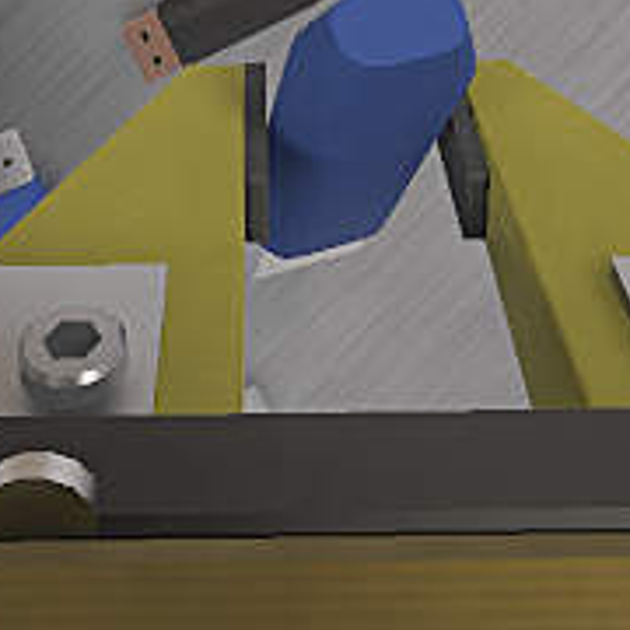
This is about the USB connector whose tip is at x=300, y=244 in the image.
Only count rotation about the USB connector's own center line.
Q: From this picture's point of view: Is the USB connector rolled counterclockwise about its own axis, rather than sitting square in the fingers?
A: Yes
